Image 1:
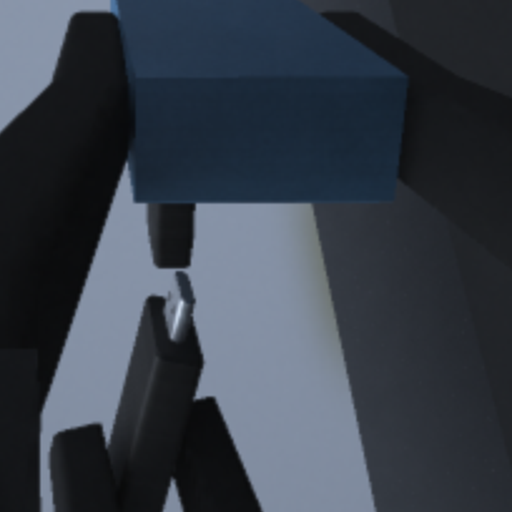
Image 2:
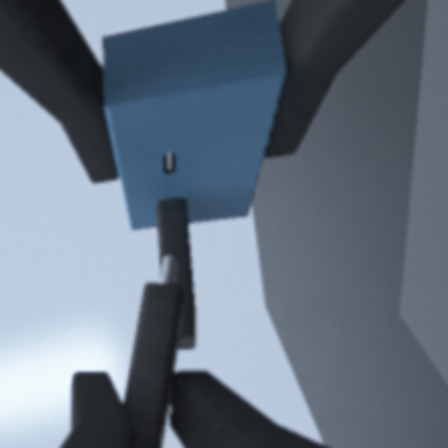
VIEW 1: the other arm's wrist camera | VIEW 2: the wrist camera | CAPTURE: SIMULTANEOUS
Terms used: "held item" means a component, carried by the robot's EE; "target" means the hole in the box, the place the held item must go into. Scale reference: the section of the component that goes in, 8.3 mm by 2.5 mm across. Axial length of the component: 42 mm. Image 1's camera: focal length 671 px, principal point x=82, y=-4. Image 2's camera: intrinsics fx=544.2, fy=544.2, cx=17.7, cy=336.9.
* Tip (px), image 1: x=184, y=285
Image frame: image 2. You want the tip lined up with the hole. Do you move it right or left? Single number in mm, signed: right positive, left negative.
+1.3
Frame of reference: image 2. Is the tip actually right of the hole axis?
No
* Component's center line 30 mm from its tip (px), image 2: x=146, y=408
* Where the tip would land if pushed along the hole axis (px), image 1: x=190, y=137
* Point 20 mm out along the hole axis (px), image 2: x=176, y=248
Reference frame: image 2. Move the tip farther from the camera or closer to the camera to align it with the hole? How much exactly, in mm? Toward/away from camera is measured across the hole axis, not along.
Farther, 3.7 mm
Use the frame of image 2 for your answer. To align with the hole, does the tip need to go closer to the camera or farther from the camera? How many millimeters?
Farther, 3.7 mm
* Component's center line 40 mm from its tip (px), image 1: x=127, y=502
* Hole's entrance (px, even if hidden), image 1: x=195, y=126
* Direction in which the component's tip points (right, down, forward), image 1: [0.21, -0.96, -0.17]
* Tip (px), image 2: x=170, y=263
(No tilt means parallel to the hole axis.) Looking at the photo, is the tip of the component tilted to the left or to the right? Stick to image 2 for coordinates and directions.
To the right.
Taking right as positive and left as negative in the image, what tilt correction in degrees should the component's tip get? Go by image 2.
-12°
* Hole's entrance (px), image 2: x=169, y=164
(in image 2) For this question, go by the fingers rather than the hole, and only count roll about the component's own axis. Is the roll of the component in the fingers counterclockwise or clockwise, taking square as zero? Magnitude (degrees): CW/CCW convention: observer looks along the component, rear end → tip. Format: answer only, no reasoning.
Counterclockwise, 15 degrees
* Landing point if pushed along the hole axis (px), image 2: x=162, y=155
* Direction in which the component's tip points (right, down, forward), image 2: [0.22, -0.95, 0.22]
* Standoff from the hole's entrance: 24.6 mm
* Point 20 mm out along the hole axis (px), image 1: x=190, y=244
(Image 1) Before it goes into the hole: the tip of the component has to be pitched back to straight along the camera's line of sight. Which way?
Toward the lens
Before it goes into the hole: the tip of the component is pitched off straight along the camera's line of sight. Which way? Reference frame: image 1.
Away from the lens
